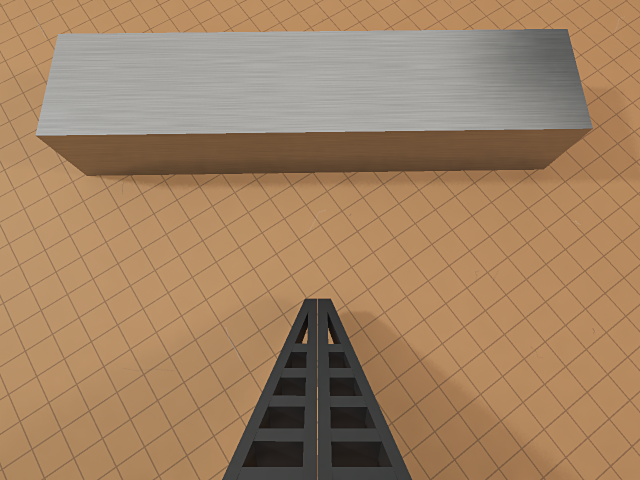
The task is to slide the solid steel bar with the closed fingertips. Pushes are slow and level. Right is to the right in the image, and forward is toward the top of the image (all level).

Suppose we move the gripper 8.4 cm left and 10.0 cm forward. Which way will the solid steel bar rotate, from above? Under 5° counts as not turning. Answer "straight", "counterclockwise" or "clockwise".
clockwise
